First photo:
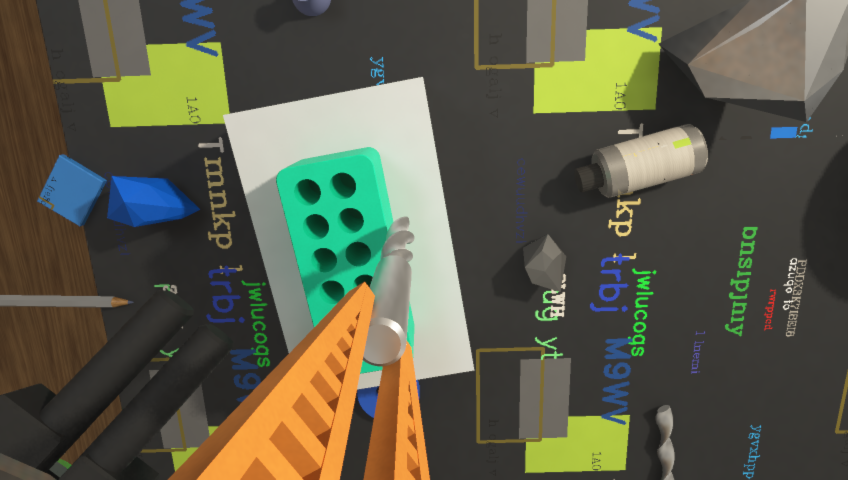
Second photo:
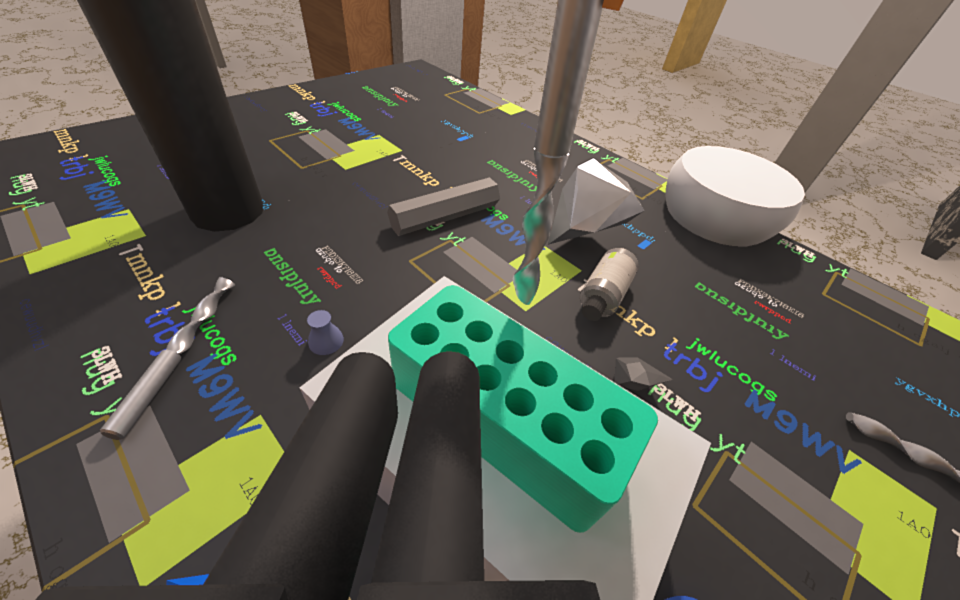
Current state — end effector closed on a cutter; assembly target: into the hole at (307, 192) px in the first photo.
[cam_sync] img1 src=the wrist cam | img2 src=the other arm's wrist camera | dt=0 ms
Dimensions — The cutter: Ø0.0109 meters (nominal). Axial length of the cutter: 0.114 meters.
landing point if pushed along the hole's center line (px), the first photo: [402, 224]
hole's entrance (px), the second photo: [425, 333]
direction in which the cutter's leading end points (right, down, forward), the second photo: [-0.06, 0.70, 0.71]
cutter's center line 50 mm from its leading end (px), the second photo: [544, 188]
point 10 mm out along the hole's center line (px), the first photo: [302, 196]
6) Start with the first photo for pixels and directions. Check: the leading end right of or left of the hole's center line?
right
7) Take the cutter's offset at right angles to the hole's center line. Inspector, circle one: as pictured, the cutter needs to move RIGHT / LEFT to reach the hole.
Left
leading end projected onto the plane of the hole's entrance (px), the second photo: [520, 308]
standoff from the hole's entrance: 8 mm
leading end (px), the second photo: [522, 296]
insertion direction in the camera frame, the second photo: [-0.09, 0.68, 0.73]
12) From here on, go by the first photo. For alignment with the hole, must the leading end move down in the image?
no
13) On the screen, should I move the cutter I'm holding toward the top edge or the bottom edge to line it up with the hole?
top
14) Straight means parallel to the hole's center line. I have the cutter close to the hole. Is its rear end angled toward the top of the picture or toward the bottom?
Top
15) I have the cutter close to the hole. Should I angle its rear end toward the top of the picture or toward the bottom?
Bottom
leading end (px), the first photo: [402, 228]
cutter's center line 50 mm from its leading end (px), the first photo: [395, 260]
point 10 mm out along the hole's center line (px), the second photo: [424, 317]
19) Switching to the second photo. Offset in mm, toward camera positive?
-20 mm
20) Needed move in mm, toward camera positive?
20 mm
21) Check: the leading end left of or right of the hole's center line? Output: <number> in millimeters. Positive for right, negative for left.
38
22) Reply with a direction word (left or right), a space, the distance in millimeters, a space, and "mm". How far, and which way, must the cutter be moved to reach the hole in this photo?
left 38 mm
